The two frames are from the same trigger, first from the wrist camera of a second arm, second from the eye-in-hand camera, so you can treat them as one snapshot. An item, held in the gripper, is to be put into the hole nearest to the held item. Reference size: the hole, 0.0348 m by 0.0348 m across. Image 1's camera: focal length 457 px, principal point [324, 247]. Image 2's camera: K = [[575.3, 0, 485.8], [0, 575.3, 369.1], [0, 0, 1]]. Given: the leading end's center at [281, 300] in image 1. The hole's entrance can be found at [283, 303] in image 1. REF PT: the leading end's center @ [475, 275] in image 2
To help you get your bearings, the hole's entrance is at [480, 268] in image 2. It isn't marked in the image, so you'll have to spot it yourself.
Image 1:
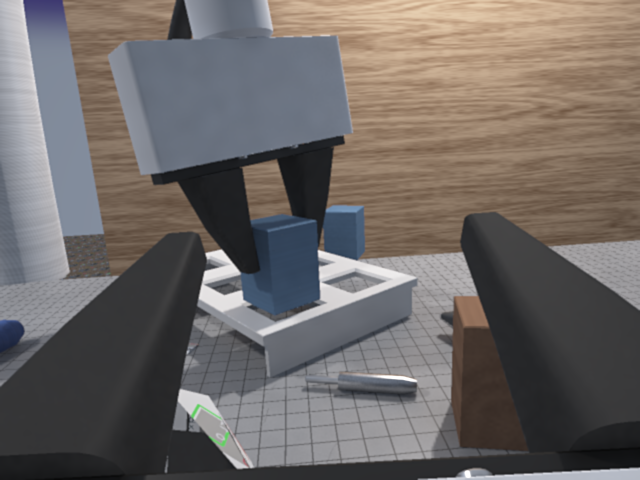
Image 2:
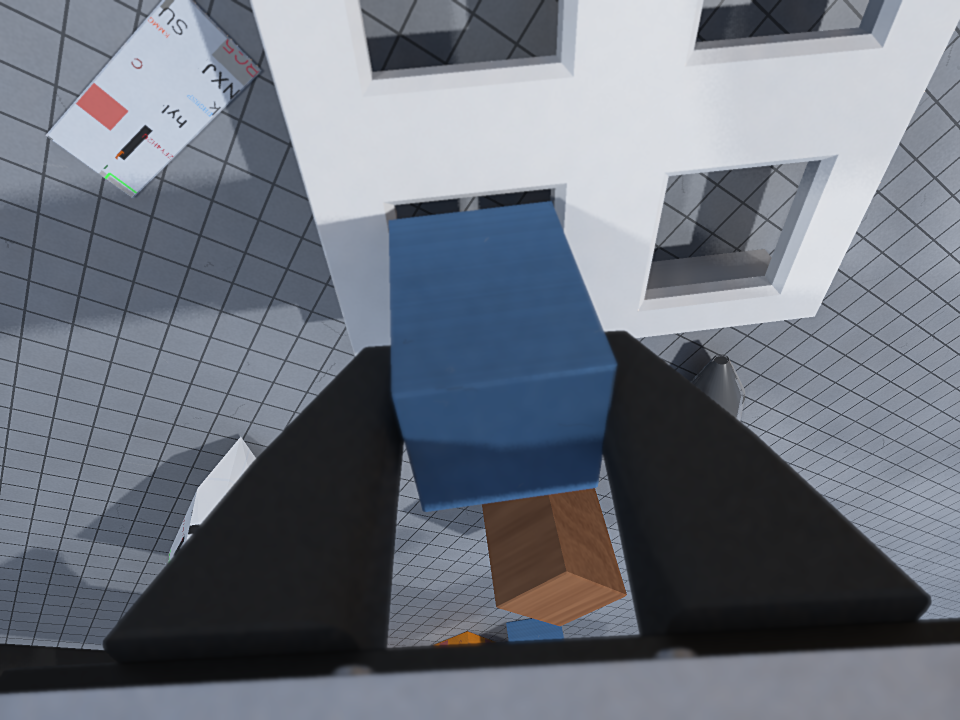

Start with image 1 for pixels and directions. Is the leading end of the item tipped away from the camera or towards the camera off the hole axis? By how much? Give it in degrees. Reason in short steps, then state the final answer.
If it were straight, the item would be seen about 69° from end-on
It's seen about 69° from end-on
Its back end leans 69 - 69 = 0°
So: 0 deg

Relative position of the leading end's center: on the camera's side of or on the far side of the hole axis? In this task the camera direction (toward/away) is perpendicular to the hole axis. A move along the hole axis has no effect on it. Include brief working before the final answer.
Image 1: leading end at [281, 300], hole at [283, 303]
Image 2: leading end at [475, 275], hole at [480, 268]
Let g be the gap along the axis, d the offset away from image 1's camera, and s the offset to the right in image 1
s ≈ -1.1 mm
In image 1 it looks 2.0 mm out along the axis: 0.93 g + 0.37 d = 2.0
In image 2 it looks 1.3 mm out along the axis: 0.59 g - 0.62 d + 0.51 s = 1.3
Solving: g = 2.4 mm, d = -0.7 mm
So: camera's side

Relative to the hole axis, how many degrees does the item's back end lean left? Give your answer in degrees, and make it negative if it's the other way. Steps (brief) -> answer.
Leading end at [281, 300]
30 mm back along its center line: [278, 253]
If it were straight, that would be at [278, 253]
The difference has a component of 0.0 px left
At about 1.68 px/mm, that's 0.0 / 1.68 = 0.0 mm
Its back end leans asin(0.0 / 30) = 0° that way
So: 0
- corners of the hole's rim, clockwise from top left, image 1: [244, 303], [290, 289], [323, 302], [276, 319]
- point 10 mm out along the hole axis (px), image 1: [282, 288]
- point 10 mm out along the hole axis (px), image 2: [485, 295]
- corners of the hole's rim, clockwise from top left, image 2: [394, 209], [557, 192], [551, 316], [415, 332]
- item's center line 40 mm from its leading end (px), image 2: [501, 406]
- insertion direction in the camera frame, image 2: [-0.13, -0.71, 0.69]
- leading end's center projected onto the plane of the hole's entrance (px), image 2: [474, 269]
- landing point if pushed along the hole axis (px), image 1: [281, 303]
